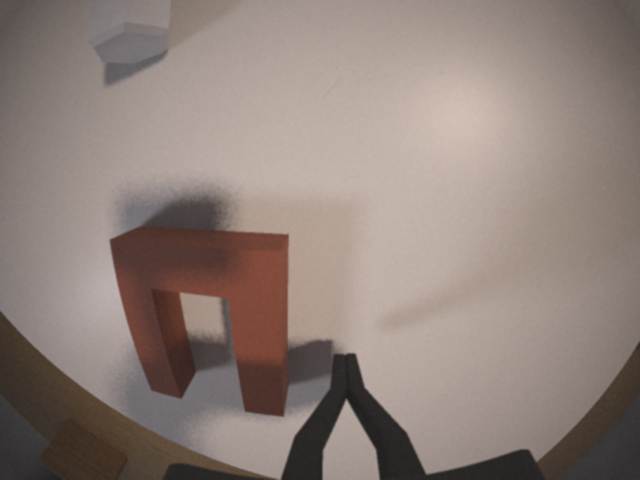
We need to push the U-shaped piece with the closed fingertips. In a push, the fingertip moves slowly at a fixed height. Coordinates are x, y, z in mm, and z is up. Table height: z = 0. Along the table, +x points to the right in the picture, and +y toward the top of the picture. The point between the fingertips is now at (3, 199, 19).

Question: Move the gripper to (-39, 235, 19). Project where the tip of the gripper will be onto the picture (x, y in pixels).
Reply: (253, 297)

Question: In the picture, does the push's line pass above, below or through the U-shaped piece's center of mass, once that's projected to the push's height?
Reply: Above it

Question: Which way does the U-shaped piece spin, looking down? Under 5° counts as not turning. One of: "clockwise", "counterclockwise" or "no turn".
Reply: counterclockwise

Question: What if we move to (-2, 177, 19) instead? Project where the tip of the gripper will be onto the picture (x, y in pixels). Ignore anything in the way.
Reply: (333, 391)

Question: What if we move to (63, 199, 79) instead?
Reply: (504, 441)
